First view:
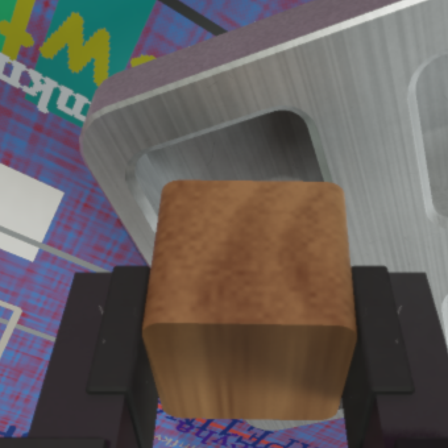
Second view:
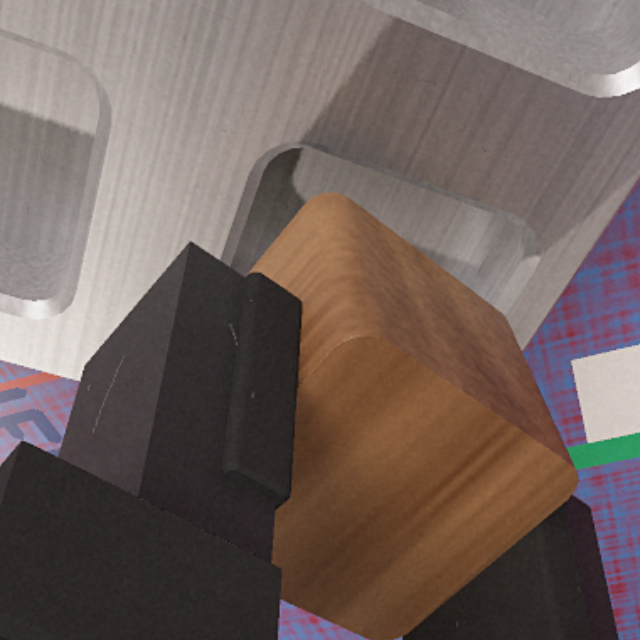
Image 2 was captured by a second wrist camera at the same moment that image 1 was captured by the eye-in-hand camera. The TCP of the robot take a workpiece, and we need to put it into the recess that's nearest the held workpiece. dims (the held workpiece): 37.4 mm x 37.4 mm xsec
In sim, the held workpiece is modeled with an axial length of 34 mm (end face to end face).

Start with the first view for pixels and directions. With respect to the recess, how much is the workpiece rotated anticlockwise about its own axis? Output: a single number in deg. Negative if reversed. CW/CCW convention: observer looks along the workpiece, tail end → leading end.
-19
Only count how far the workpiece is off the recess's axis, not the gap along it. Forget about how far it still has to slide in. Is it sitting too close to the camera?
Yes
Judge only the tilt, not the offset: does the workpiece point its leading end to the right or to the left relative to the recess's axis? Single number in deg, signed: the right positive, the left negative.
1
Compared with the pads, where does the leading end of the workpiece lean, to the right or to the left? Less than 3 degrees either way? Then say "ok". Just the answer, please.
ok
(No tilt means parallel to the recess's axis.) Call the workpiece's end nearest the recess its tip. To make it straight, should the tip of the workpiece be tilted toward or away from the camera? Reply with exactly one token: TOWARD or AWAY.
AWAY
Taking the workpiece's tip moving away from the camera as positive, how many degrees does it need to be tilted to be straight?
10°
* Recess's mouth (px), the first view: [241, 211]
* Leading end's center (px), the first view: [252, 244]
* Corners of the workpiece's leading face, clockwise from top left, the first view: [158, 179], [347, 181], [327, 295], [177, 293]
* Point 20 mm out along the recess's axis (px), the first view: [240, 266]
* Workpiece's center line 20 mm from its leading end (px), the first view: [250, 317]
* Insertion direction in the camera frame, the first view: [0.00, -0.74, 0.67]
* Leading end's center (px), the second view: [343, 352]
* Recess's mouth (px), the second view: [360, 301]
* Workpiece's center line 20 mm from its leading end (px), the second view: [360, 436]
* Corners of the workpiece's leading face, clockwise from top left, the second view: [324, 179], [521, 327], [358, 486], [163, 377]
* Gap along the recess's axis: 13 mm
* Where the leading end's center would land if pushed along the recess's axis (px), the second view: [344, 296]
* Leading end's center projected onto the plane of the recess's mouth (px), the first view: [252, 208]
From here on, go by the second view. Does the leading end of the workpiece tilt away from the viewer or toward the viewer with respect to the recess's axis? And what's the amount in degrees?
7 degrees away
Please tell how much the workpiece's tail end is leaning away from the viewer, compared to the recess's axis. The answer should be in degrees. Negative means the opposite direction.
-7
